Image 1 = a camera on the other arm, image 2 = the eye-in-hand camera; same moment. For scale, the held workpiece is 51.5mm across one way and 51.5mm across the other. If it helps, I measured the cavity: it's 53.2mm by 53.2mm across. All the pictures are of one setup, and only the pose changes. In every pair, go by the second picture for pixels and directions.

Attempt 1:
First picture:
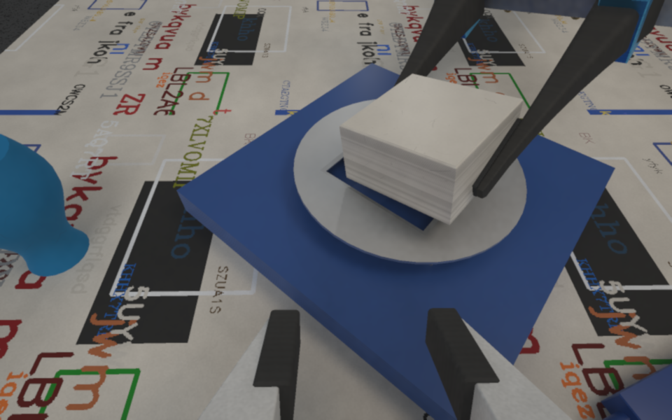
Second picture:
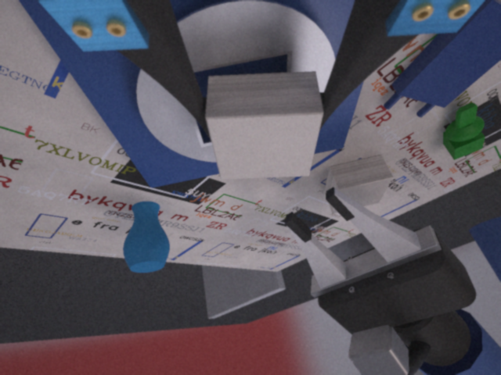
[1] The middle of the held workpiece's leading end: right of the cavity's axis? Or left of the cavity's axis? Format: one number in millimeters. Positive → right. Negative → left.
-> +11.0

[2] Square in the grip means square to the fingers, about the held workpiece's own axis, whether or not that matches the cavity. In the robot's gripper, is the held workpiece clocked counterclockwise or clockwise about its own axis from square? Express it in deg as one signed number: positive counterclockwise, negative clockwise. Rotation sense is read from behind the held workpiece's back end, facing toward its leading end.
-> 0

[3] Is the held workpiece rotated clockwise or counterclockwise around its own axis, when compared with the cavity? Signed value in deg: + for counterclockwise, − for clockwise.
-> -2
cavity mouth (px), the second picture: [240, 105]
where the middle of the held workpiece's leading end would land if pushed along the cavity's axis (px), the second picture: [259, 102]
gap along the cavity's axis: 6.7 mm

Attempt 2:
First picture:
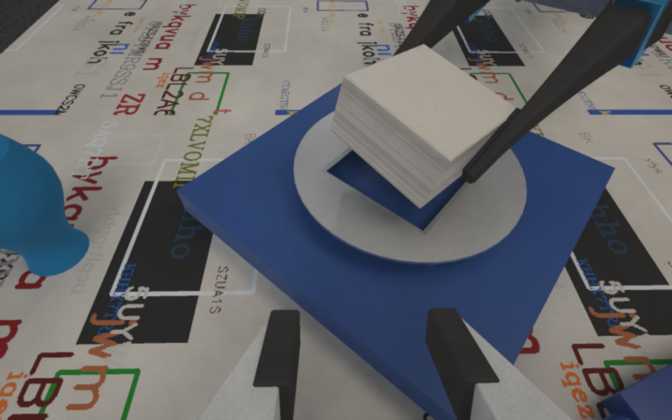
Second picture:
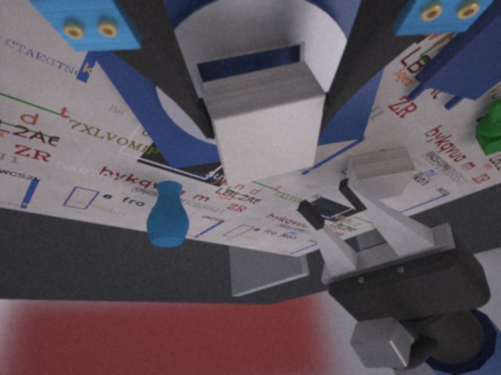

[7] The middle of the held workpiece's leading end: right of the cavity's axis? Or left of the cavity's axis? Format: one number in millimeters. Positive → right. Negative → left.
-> -0.1

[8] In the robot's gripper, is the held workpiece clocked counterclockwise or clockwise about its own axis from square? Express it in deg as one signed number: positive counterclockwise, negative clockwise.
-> +1

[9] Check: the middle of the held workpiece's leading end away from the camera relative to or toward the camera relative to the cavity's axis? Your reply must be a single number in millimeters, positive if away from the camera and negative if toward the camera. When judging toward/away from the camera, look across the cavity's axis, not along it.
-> +0.1

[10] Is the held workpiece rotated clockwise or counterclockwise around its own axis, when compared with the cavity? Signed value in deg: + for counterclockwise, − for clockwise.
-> -5
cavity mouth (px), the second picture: [254, 94]
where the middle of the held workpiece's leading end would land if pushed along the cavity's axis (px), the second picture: [254, 94]
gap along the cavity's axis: 13.2 mm

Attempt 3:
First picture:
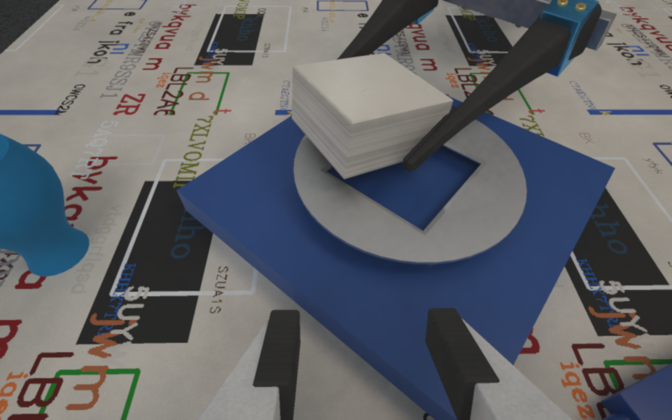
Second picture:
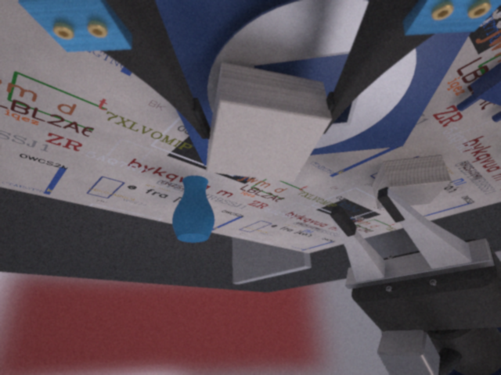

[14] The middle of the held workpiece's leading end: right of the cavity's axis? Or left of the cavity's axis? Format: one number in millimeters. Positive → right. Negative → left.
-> -25.9

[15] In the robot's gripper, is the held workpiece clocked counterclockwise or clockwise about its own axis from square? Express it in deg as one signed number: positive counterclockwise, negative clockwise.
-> -16

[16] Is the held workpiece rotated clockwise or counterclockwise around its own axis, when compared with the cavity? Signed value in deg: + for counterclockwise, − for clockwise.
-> -20
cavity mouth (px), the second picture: [306, 98]
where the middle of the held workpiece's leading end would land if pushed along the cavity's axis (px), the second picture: [260, 104]
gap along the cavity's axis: 4.6 mm

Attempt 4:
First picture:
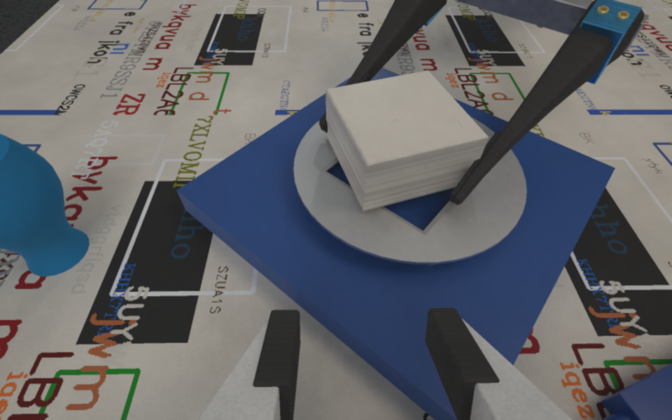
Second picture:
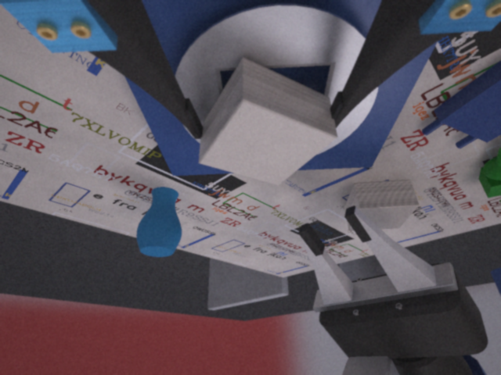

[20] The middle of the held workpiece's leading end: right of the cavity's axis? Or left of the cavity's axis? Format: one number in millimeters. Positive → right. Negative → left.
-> -6.3

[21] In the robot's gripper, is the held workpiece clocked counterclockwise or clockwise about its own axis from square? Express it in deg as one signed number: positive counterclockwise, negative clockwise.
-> -31

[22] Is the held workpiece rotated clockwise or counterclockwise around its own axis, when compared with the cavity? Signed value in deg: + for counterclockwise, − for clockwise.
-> -31
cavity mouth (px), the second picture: [273, 109]
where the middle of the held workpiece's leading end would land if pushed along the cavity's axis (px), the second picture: [262, 110]
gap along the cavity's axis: 0.5 mm

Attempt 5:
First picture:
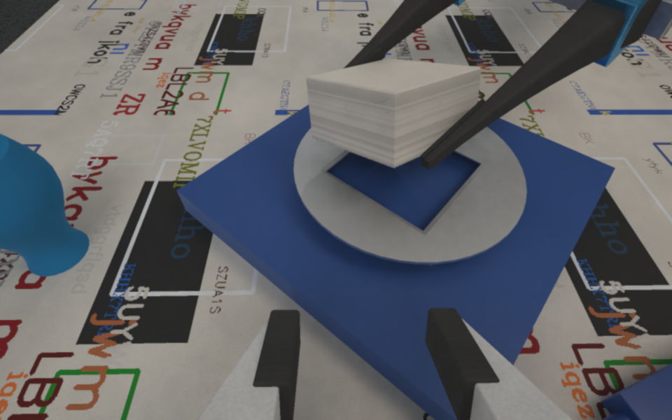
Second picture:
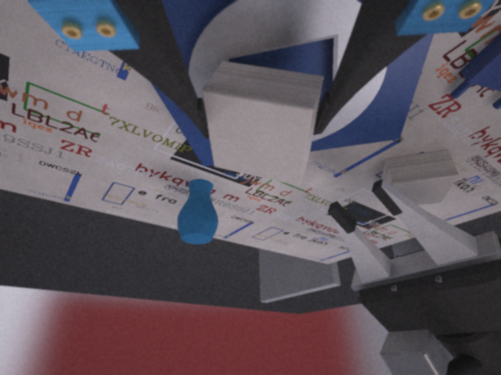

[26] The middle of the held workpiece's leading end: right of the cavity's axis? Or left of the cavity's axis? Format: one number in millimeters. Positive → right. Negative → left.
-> -9.6

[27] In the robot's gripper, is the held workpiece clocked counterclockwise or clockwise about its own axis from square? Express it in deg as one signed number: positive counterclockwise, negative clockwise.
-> -2

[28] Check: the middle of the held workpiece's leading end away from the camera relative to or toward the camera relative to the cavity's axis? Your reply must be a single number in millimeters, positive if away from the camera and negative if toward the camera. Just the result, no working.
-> +1.4

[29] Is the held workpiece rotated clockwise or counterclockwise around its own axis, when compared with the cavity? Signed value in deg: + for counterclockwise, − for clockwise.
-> -10
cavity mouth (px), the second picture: [285, 90]
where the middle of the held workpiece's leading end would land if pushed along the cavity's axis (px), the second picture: [269, 93]
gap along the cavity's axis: 13.3 mm

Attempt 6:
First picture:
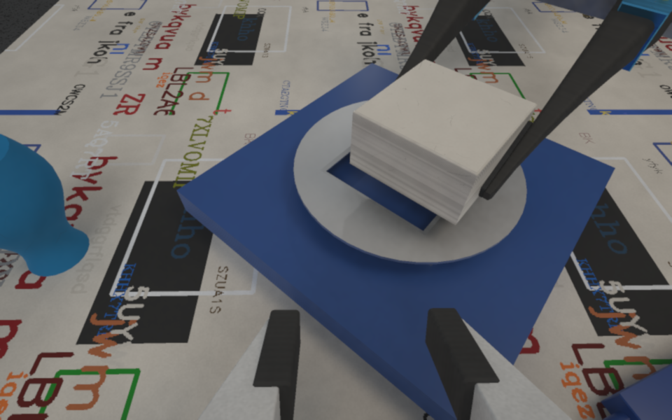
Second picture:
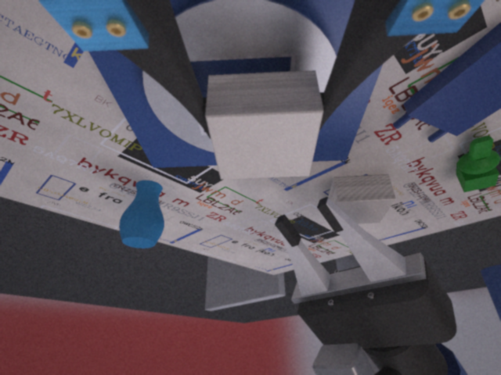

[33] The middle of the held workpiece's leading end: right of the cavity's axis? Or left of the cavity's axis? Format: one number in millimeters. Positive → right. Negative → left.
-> +11.4

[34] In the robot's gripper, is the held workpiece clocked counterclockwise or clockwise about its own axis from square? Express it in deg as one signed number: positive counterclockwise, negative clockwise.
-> 0

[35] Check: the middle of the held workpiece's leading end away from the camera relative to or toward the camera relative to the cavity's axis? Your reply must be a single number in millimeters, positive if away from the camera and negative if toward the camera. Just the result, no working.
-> -1.1

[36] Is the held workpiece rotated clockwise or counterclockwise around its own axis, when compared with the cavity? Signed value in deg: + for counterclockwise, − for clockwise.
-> 0
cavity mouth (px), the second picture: [242, 100]
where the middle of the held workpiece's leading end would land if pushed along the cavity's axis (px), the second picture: [261, 98]
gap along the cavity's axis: 10.0 mm
